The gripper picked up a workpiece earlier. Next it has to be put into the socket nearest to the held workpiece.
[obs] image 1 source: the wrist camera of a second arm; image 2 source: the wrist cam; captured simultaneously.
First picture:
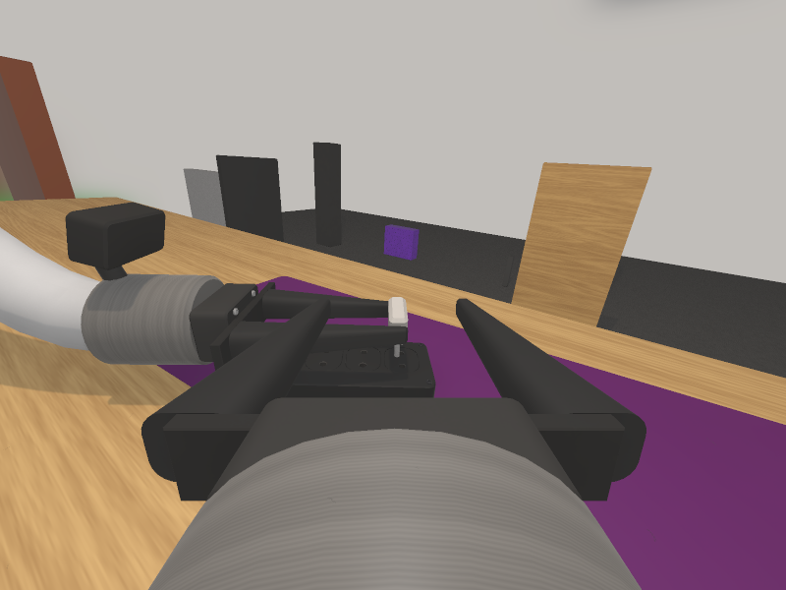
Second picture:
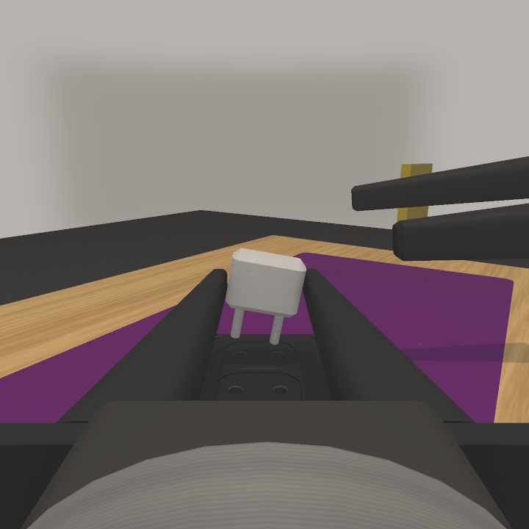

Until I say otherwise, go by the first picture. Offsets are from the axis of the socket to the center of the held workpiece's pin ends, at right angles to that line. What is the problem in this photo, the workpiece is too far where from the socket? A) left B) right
A
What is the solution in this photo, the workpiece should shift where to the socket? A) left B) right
B
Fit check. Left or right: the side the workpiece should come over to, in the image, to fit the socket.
Right
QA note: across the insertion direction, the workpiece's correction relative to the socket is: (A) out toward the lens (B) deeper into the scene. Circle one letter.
A
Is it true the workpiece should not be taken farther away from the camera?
Yes
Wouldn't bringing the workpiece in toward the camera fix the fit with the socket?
Yes
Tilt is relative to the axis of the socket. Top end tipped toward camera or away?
toward
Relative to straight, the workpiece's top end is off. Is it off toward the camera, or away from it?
toward
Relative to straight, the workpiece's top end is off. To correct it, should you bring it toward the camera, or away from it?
away
